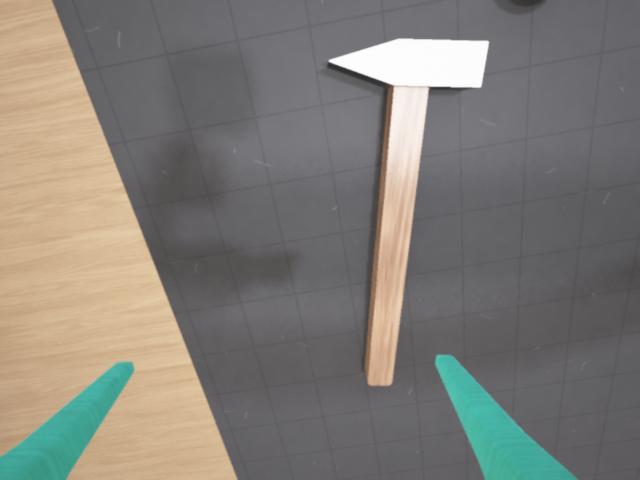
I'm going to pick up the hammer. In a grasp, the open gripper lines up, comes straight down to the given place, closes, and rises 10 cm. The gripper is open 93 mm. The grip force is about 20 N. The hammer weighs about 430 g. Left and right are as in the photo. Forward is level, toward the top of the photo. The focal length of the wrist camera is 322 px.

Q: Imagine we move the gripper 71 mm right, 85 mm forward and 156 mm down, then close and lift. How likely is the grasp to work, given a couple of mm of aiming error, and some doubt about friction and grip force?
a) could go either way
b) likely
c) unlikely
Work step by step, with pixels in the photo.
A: Open fingertips: (336, 98) and (473, 97)
Their height above the table: 12 mm
Way in: clear.
The fingers overlap it by 6 mm from their tips.
Width at the pads: 22 mm
Once gripped, the pads press on it head-on.
Weight: about 430 g
Center of mass: (411, 99), 2 mm horizontally from the middle of where it's gripped
The pads can hold that.
Answer: b

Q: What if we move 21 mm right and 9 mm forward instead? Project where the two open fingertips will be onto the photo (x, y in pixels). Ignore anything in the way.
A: (199, 340) and (509, 334)

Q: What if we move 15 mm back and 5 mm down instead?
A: (151, 390) and (424, 384)

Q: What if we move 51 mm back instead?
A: (162, 479) and (418, 473)

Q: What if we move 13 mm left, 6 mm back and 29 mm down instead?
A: (142, 327) and (375, 322)

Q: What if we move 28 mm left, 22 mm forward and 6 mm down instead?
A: (35, 294) and (346, 288)

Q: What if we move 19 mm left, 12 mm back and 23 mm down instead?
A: (121, 350) and (362, 345)

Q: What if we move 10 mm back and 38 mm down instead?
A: (184, 322) and (401, 318)
